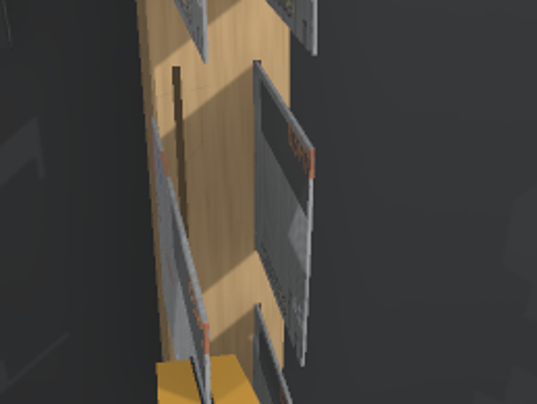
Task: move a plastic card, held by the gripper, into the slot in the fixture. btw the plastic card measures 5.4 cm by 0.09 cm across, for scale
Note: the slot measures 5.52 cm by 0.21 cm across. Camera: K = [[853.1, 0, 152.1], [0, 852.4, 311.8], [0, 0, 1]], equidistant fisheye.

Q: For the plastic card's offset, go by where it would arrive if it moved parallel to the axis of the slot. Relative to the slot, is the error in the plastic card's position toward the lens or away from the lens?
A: Away from the lens

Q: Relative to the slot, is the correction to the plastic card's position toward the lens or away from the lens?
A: Toward the lens

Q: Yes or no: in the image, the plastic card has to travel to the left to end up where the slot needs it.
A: No
